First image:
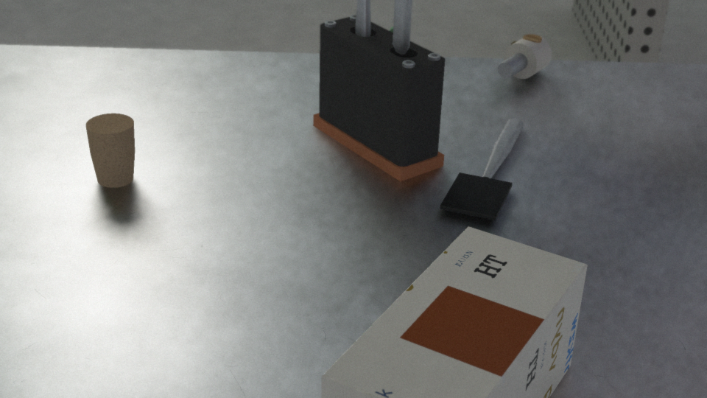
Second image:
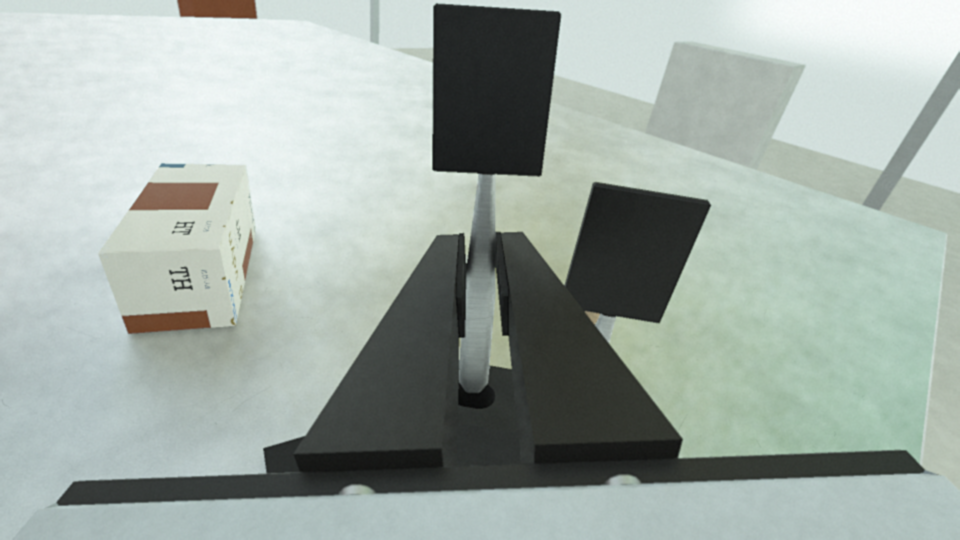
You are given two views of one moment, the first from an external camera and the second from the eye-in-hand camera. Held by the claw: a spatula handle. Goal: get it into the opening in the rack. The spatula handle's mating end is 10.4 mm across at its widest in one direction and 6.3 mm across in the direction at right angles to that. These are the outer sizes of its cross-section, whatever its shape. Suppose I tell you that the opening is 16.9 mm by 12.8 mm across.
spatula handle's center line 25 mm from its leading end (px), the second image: (476, 332)
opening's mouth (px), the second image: (471, 393)
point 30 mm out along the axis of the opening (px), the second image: (482, 329)
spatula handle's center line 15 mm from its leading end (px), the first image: (402, 27)
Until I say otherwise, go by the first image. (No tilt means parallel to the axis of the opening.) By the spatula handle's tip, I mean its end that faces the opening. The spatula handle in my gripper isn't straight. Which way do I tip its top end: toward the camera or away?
Away from the camera.
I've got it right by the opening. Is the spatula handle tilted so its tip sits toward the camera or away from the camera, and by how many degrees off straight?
Tip away from the camera, 6°
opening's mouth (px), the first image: (403, 52)
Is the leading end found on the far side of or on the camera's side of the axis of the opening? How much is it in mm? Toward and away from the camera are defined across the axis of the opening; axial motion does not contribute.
1 mm to the camera's side
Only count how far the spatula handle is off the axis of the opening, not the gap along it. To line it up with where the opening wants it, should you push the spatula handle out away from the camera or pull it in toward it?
Push out
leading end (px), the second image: (472, 388)
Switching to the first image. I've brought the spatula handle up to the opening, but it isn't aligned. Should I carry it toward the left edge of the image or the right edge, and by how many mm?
The right edge, 2 mm
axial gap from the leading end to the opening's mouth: 0 mm
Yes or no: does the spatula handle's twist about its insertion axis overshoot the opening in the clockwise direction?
No
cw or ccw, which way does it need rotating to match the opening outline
cw
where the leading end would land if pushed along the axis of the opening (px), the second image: (472, 389)
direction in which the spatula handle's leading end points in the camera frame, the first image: [-0.02, 0.81, 0.59]
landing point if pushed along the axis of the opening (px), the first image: (400, 52)
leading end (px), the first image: (400, 52)
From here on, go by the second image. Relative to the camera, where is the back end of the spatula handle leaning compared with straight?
Away from the camera
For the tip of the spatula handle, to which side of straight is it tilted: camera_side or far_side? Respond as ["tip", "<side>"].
["tip", "camera_side"]
